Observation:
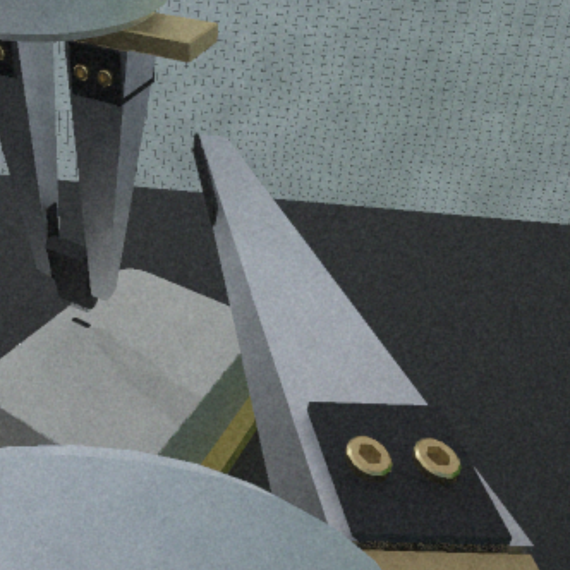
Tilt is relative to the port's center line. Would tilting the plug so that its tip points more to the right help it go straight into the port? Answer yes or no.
no
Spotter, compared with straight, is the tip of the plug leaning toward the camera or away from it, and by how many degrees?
Away from the camera, 24.3°
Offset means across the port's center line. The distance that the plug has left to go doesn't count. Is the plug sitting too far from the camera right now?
Yes
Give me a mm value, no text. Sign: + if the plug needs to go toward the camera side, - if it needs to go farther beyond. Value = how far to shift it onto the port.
1.6
